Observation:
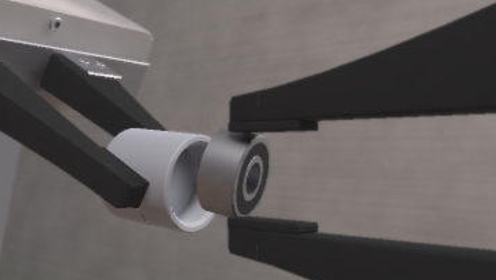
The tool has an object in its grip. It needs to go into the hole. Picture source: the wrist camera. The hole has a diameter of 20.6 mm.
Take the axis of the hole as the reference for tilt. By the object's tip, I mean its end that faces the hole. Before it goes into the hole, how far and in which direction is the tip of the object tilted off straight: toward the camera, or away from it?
10° toward the camera
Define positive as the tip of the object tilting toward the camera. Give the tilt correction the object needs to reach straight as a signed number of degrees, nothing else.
-10
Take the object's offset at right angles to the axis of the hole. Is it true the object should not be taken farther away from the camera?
No
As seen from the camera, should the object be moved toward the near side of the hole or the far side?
far
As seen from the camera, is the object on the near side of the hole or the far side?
near
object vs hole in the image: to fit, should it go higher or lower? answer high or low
low
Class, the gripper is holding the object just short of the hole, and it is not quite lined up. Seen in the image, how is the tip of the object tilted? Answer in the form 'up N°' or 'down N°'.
up 6°
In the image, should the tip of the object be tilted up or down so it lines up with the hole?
down
